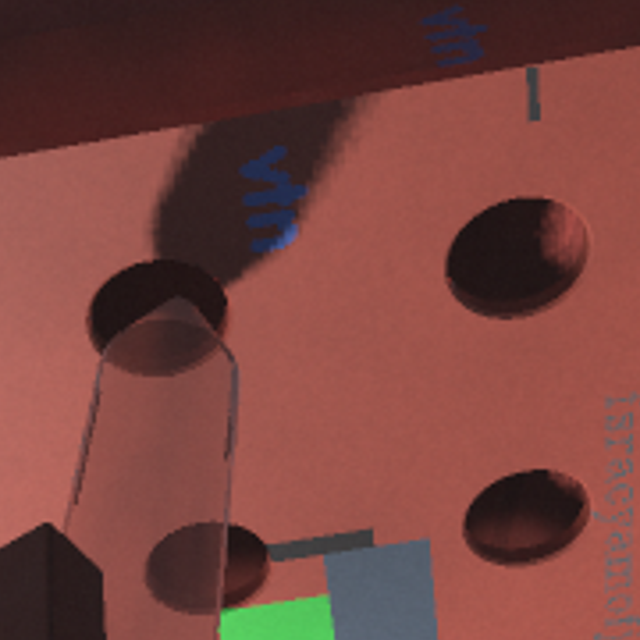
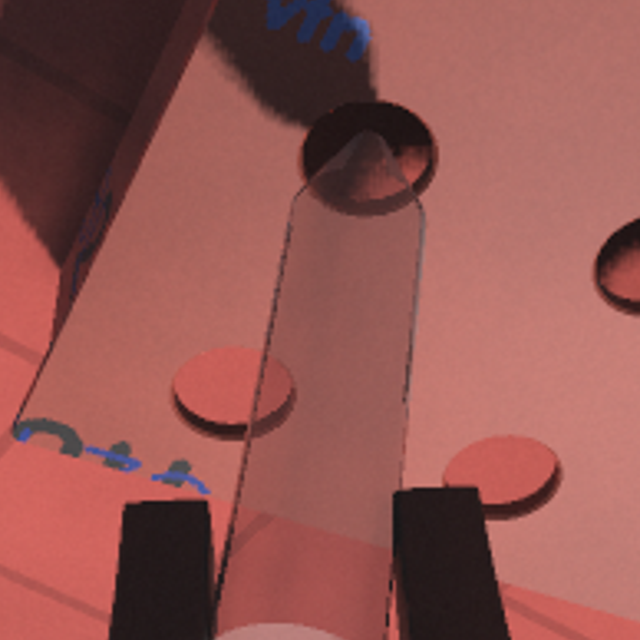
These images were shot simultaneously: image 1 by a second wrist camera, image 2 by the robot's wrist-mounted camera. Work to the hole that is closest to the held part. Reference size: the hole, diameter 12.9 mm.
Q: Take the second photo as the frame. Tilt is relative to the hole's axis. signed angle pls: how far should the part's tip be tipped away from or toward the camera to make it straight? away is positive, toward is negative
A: +4°
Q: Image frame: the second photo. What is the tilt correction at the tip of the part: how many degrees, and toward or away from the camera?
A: 4° away from the camera
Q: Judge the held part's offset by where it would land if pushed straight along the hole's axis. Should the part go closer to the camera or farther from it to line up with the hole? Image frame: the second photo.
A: Farther
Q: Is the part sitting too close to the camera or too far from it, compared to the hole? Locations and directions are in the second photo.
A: Too close
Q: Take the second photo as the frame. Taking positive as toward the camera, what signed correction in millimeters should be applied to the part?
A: -2 mm
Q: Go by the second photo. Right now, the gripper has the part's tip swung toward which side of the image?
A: Right
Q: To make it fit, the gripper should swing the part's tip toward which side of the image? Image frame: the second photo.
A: Left
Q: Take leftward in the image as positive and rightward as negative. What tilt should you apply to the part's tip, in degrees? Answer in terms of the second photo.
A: 10°
